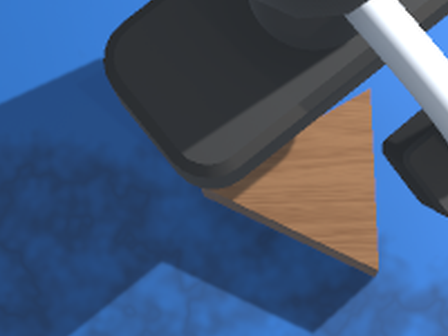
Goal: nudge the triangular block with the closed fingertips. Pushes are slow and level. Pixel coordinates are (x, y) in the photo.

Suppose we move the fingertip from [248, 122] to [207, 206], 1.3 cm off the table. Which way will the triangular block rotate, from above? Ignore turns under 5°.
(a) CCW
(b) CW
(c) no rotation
a
